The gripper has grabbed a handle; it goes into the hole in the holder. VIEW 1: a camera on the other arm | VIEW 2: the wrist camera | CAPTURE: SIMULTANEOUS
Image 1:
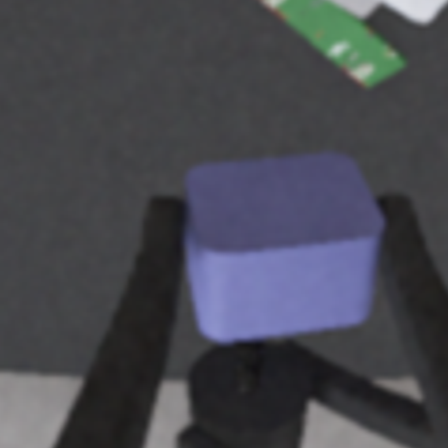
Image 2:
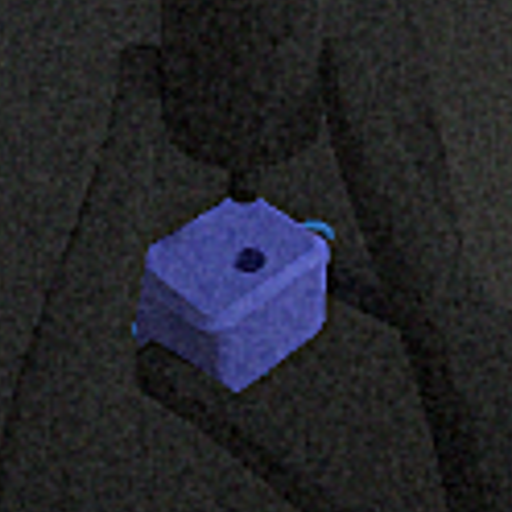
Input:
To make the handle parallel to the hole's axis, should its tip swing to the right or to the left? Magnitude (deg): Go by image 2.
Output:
left, 1°

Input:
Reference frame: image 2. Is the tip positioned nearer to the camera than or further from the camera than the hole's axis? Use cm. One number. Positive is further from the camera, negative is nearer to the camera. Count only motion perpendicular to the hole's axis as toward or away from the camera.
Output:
+0.7

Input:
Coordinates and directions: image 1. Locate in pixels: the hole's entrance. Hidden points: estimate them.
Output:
(278, 309)

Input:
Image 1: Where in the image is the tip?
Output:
(250, 330)

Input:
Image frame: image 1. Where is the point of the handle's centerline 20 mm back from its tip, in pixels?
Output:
(248, 388)

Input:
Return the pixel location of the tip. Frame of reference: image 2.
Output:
(245, 195)

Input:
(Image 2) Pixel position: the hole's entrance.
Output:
(248, 260)

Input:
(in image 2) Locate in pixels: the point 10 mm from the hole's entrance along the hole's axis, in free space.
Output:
(248, 223)

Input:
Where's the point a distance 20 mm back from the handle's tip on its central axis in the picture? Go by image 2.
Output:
(242, 112)

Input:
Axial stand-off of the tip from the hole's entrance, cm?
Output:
1.1 cm

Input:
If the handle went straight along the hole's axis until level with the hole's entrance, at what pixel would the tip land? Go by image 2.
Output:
(245, 236)

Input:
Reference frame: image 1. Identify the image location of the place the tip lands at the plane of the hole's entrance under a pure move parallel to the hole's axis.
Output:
(252, 294)

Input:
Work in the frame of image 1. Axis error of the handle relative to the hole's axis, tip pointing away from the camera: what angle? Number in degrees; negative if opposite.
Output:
-1

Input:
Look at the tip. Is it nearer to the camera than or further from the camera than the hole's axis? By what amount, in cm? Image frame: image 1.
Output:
further, 0.4 cm
